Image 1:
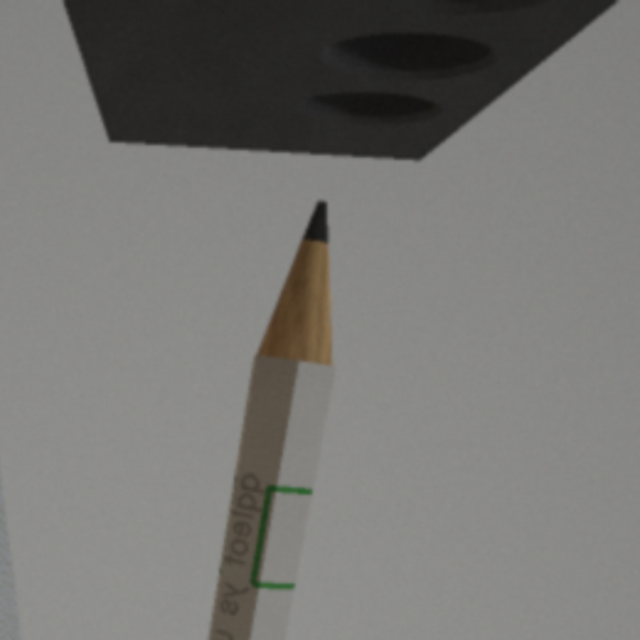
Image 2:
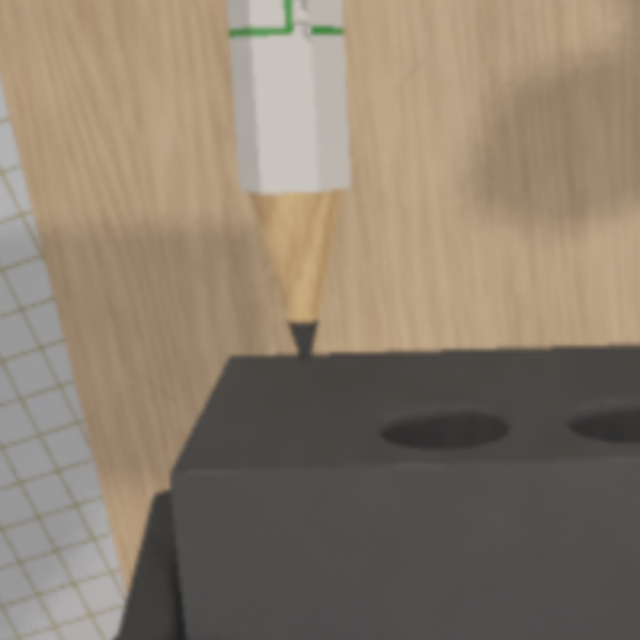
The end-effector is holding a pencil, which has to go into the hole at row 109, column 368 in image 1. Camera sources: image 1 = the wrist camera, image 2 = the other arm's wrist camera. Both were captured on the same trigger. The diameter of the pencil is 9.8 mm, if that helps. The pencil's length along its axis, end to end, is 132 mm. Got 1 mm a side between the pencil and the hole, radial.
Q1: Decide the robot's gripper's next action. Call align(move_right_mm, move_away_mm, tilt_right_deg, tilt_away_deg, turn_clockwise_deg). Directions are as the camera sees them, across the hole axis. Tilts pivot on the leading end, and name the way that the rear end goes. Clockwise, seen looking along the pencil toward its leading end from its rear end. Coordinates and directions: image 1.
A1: align(3.4, -12.3, 4, 1, 0)
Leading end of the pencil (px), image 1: [322, 201]
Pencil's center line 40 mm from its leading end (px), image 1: [256, 580]
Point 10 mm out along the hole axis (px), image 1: [354, 231]
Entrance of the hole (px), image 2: [444, 425]
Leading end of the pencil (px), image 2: [305, 360]
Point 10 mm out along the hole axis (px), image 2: [441, 320]
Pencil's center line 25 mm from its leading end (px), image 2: [289, 78]
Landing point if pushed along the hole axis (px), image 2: [309, 422]
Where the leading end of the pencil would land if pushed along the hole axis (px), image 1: [328, 135]
